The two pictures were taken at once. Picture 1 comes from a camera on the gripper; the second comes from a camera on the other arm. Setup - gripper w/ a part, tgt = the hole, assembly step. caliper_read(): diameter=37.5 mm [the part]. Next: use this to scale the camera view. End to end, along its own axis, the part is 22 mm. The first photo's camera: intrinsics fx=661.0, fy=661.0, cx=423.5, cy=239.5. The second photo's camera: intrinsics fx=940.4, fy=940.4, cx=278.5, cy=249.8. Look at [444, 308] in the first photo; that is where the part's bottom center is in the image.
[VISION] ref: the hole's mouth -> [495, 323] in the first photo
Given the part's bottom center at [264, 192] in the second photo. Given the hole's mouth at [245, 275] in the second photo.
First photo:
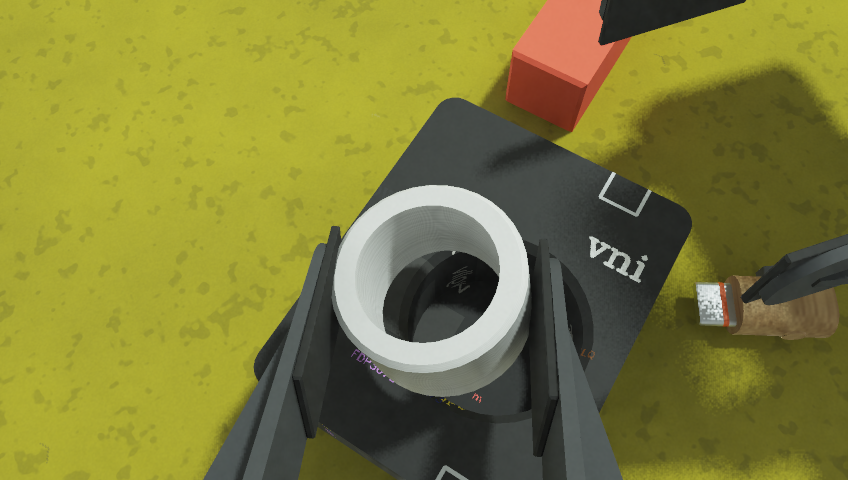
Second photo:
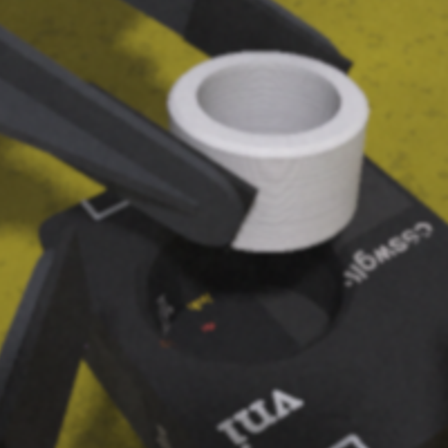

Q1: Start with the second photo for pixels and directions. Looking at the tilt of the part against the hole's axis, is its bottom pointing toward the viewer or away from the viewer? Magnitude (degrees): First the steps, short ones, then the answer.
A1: If it were straight, the part would be seen about 46° from end-on
It's seen about 54° from end-on
Its upper end leans 54 - 46 = 8° away from the viewer, so its bottom points toward the viewer
Answer: toward, 8 degrees
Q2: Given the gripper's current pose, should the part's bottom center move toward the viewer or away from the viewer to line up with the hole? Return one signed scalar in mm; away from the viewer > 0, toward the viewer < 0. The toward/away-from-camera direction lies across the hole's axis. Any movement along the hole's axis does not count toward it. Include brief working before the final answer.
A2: The second photo: bottom at [264, 192], hole at [245, 275]
The first photo: bottom at [444, 308], hole at [495, 323]
Let g be the gap along the axis, d the offset away from the second photo's camera, and s the offset to the right in the second photo
s ≈ 4.8 mm
In the second photo it looks 16.5 mm out along the axis: 0.66 g + 0.75 d - 0.01 s = 16.5
In the first photo it looks 0.1 mm out along the axis: 0.3 g - 0.64 d + 0.71 s = 0.1
Solving: g = 12.5 mm, d = 11.0 mm
Answer: -11.0
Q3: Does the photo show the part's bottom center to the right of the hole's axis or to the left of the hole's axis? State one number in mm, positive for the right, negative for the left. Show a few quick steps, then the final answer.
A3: Bottom at [264, 192], hole at [245, 275]
Gap along the axis ≈ 12.7 mm
Pushed straight in, it lands at [266, 235]
Its miss has a component of 23.0 px to the right
Scale that way ≈ 4.81 px/mm
Offset = 23.0 / 4.81 = 4.8 mm
Answer: 4.8
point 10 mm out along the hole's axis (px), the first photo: [499, 310]
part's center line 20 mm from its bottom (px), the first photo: [428, 275]
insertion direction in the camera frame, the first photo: [0.02, 0.40, 0.91]
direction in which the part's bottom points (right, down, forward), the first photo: [0.18, 0.41, 0.89]
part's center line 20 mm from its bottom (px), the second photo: [268, 106]
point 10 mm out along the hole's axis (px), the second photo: [242, 242]
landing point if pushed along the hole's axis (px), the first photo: [444, 325]
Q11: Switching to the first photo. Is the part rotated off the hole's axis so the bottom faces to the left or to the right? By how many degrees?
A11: right, 9 degrees
